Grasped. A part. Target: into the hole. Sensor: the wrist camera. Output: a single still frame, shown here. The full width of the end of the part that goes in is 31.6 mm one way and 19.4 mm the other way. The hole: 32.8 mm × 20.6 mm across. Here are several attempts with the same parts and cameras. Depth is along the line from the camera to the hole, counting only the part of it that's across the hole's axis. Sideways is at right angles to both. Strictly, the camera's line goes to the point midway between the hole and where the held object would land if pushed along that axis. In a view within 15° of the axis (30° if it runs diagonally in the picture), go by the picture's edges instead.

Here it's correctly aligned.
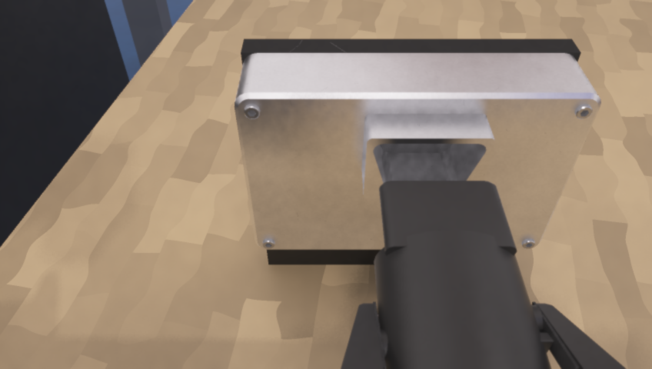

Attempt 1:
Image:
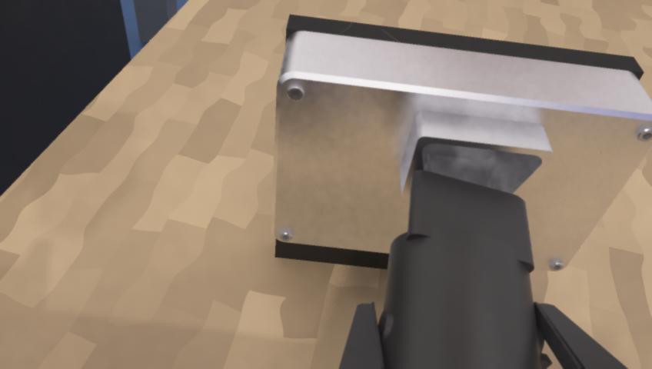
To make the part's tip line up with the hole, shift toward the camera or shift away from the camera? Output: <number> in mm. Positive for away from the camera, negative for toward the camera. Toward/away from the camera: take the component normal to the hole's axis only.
-4
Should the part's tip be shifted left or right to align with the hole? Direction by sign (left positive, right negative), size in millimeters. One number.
-6
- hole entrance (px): (473, 177)
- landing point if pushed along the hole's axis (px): (455, 190)
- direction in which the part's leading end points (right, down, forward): [0.16, -0.70, 0.69]

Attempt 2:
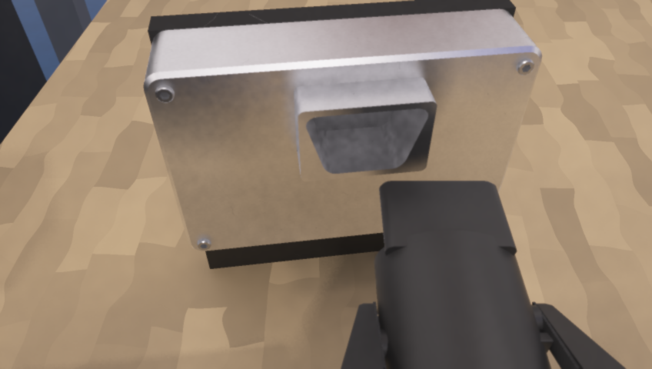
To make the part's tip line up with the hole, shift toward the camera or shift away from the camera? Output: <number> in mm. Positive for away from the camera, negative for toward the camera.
-20
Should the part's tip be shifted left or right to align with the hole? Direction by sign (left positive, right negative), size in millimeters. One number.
+12
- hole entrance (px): (366, 143)
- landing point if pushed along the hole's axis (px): (422, 176)
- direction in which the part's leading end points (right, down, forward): [0.00, -0.70, 0.71]

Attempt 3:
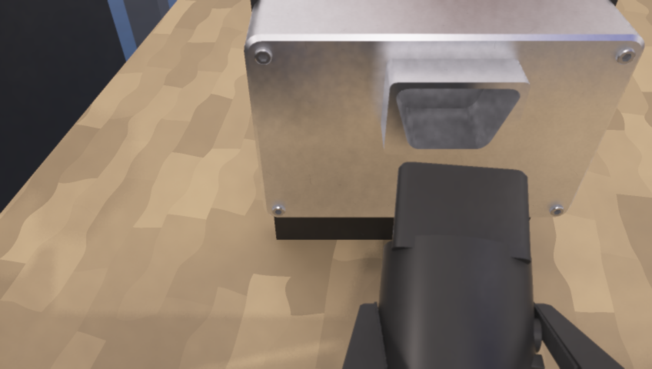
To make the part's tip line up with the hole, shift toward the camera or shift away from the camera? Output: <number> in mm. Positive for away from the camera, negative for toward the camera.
-7
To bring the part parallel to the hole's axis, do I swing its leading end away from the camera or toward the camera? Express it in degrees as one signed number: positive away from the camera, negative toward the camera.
+16
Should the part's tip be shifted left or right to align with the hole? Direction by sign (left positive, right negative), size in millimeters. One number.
-3
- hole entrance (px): (453, 120)
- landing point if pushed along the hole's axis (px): (447, 142)
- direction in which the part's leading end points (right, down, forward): [0.13, -0.89, 0.44]

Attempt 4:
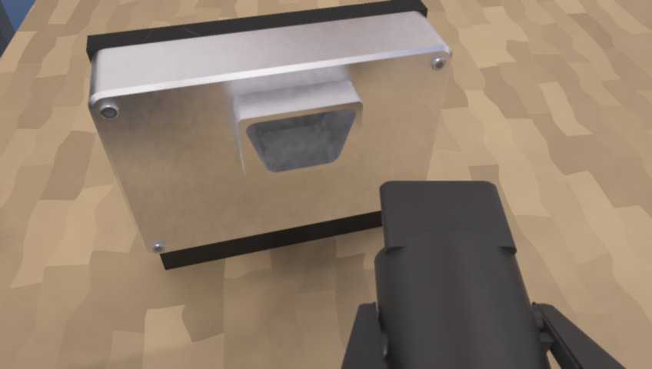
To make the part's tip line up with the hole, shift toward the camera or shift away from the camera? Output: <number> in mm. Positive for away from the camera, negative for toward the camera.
-15
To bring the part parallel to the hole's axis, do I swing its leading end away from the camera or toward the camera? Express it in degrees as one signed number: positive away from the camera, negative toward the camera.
-7
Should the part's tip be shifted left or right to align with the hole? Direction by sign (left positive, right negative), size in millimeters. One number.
+27
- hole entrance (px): (302, 142)
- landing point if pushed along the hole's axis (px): (396, 139)
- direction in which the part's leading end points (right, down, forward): [0.00, -0.70, 0.71]

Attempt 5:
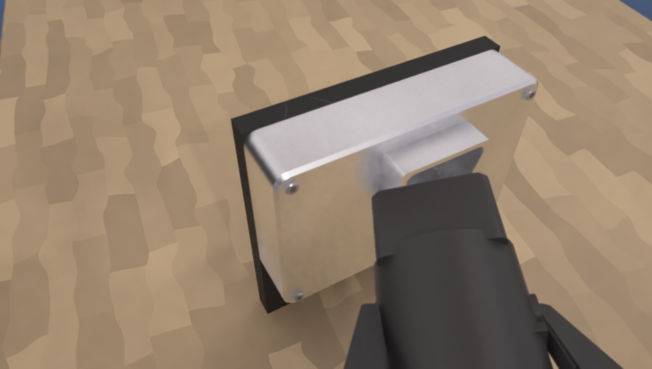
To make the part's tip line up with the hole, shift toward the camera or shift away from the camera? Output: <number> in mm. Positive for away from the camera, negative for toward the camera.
+30
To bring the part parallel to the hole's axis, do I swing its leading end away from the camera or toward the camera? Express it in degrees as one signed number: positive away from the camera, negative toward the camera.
-20
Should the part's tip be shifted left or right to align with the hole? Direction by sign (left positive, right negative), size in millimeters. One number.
-7
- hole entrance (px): (442, 182)
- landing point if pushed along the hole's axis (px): (392, 162)
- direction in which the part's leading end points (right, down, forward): [0.00, -0.70, 0.71]
